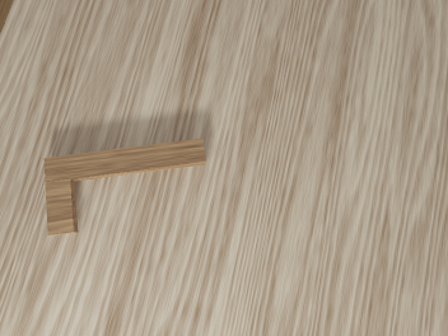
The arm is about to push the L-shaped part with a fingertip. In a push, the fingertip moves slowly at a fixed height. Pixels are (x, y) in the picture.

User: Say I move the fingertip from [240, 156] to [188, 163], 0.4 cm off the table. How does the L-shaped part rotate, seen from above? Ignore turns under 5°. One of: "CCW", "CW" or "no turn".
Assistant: no turn
